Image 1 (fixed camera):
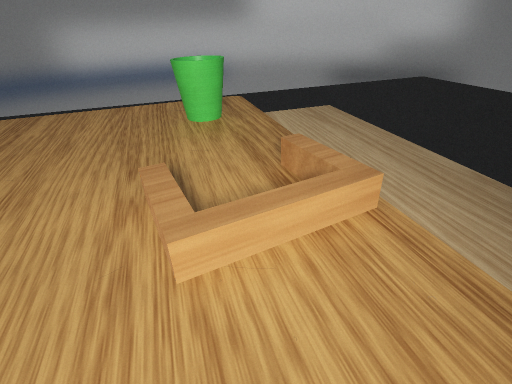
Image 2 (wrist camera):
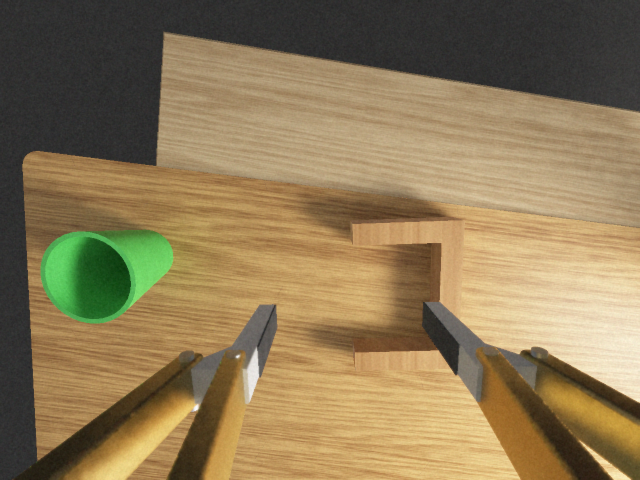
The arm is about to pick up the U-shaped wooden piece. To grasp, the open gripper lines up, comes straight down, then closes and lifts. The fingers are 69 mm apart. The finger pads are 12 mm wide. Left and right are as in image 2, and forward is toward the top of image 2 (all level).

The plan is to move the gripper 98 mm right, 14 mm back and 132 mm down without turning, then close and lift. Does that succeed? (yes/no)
yes

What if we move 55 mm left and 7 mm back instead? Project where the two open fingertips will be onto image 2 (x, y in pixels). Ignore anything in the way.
[163, 328] and [305, 327]

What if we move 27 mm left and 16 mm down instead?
[231, 303] and [362, 301]
